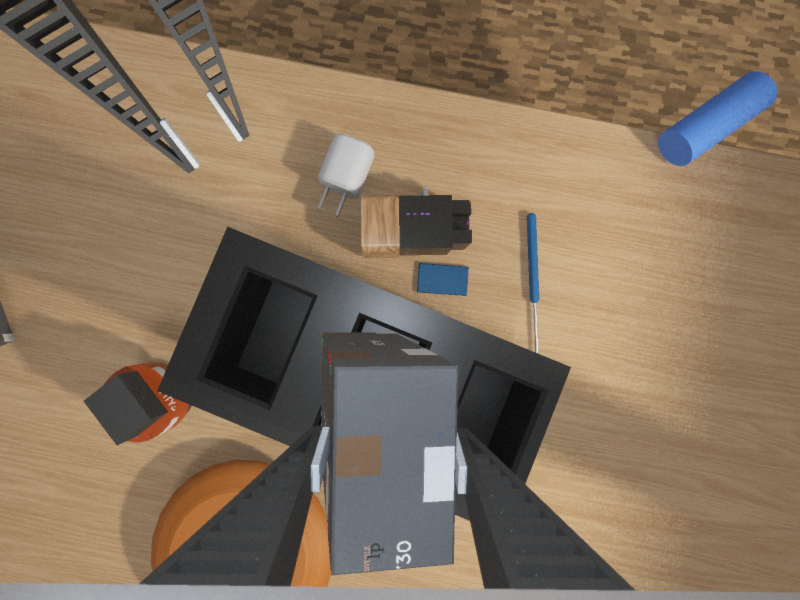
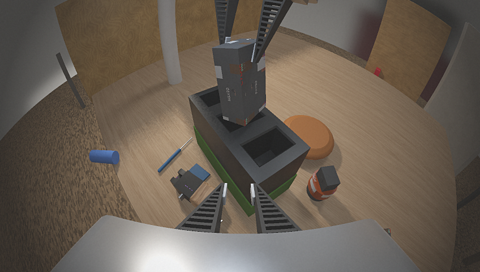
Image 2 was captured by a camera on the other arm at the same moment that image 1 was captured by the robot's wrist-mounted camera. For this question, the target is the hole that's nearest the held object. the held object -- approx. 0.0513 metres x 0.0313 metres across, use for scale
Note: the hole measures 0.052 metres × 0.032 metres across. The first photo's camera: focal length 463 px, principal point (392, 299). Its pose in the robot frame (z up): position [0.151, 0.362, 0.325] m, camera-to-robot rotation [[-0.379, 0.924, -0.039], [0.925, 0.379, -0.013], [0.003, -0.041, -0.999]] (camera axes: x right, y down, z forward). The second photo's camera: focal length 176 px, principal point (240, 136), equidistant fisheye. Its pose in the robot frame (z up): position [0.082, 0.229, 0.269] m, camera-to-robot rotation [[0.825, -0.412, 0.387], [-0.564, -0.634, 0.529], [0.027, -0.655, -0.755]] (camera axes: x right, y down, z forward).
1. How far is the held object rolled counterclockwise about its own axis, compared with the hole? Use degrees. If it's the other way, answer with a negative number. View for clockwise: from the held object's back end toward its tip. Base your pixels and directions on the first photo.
21.5

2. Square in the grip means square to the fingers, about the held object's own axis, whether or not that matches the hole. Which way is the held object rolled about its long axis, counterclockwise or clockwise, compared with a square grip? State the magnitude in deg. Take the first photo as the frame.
0.3 deg clockwise

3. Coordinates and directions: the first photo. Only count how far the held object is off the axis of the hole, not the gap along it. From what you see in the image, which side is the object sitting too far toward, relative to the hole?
The left

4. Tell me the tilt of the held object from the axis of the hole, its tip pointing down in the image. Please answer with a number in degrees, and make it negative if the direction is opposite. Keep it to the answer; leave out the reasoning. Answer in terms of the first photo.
-3.9

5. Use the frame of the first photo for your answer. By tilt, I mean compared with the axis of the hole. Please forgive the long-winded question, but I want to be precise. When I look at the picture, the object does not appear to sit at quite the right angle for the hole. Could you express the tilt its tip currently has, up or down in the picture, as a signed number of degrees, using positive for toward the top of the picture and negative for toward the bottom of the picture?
+3.9°

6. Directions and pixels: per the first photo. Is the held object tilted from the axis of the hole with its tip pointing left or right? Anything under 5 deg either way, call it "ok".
Left

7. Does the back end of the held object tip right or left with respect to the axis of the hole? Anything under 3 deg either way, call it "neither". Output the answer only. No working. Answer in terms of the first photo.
Right

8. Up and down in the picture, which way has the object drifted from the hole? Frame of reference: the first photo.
Down

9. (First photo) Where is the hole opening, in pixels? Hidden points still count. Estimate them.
(372, 385)

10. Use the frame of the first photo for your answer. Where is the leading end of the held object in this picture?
(358, 391)

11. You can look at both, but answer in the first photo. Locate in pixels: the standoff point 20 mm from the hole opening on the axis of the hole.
(370, 392)

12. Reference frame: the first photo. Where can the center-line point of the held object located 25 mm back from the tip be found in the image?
(365, 405)

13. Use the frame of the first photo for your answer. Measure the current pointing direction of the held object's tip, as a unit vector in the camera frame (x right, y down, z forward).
[-0.18, -0.03, 0.98]

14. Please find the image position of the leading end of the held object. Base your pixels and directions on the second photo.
(245, 112)

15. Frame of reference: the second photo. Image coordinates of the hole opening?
(240, 115)

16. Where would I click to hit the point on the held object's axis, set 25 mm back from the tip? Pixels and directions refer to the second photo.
(244, 94)

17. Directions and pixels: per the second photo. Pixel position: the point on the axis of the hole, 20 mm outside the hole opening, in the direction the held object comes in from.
(241, 103)

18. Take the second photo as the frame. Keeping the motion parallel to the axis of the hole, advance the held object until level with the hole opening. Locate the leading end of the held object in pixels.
(245, 116)

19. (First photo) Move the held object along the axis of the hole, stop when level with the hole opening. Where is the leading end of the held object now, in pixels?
(359, 388)

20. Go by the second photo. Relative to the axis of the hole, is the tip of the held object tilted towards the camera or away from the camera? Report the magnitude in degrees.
8.7 deg towards

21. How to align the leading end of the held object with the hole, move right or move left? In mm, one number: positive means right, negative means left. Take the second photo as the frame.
-6

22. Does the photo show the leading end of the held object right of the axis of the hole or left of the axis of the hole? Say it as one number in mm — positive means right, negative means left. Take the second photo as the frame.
6
